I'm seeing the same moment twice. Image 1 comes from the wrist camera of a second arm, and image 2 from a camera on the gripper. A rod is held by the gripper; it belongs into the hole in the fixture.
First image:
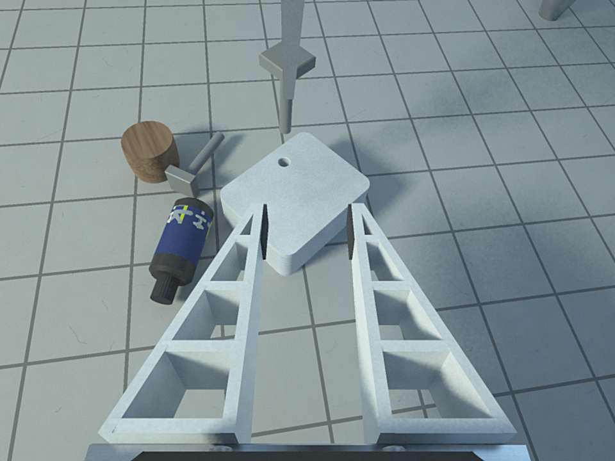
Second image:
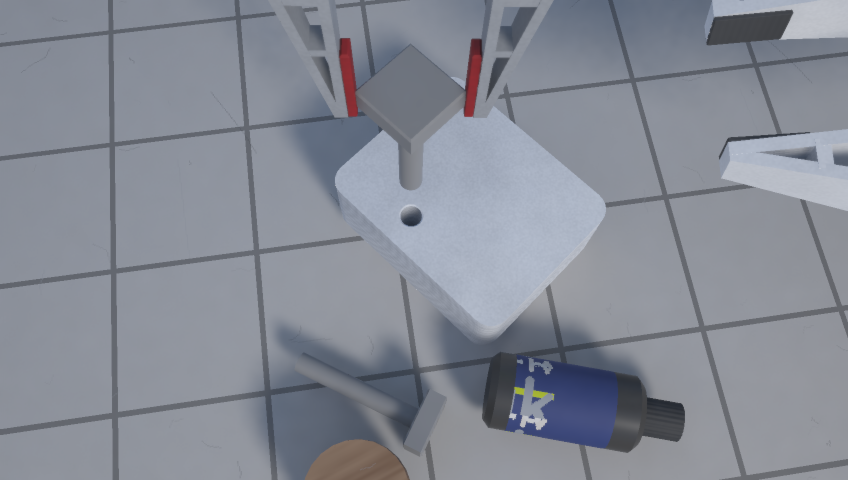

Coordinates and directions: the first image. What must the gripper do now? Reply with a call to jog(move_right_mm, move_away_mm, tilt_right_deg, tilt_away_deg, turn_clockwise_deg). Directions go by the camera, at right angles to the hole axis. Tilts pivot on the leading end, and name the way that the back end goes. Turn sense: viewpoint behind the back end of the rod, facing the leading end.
jog(0.0, -0.1, 0, 0, 0)
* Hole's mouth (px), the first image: (284, 161)
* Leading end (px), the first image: (285, 129)
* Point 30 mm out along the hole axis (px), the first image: (285, 124)
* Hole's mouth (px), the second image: (411, 215)
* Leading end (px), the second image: (410, 179)
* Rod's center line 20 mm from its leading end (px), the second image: (410, 145)
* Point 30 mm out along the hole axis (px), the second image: (411, 173)
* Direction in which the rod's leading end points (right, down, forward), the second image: [-0.02, 0.34, 0.94]
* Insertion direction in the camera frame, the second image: [-0.02, 0.34, 0.94]
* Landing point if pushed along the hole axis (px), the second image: (410, 215)
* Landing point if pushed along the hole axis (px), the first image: (284, 161)
